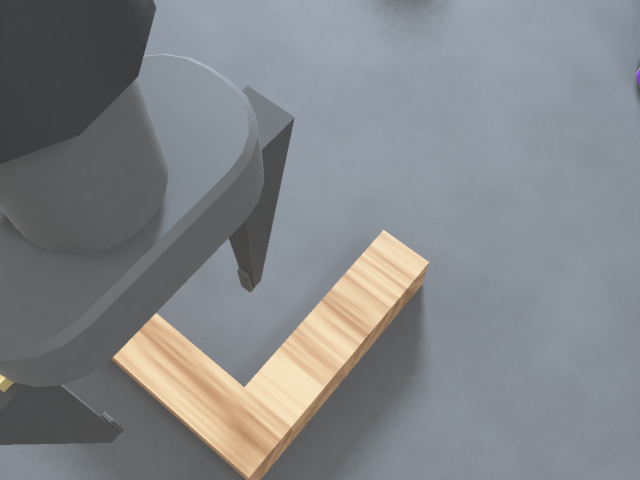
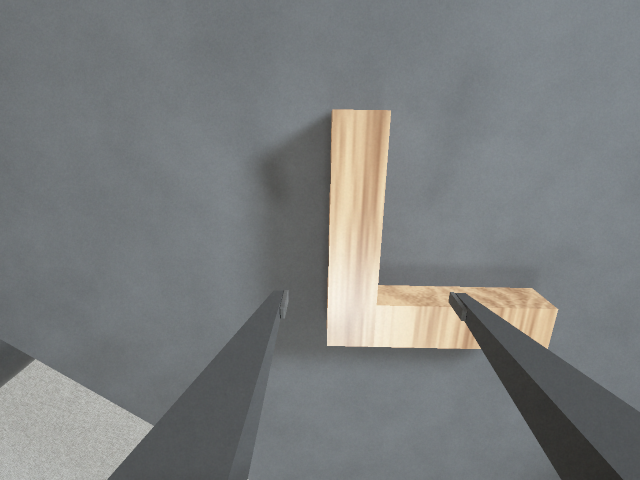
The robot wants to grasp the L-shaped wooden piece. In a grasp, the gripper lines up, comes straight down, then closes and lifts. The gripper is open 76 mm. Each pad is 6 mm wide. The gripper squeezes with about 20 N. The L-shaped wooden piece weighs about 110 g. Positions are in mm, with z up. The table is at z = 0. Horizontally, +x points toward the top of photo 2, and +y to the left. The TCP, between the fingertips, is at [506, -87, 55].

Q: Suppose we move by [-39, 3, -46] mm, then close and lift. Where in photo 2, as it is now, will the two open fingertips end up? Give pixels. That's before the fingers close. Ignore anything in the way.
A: [293, 316] and [412, 317]

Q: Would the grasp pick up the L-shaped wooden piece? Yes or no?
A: No

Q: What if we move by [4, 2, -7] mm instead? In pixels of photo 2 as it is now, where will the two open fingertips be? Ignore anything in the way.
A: [286, 280] and [441, 282]

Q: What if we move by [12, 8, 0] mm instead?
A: [271, 272] and [434, 274]

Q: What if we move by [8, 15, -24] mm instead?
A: [263, 260] and [406, 262]

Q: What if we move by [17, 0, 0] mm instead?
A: [287, 262] and [452, 264]

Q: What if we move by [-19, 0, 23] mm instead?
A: [284, 359] and [461, 362]

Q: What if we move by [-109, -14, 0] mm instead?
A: [319, 464] and [451, 466]

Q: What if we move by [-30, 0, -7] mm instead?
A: [290, 340] and [436, 342]
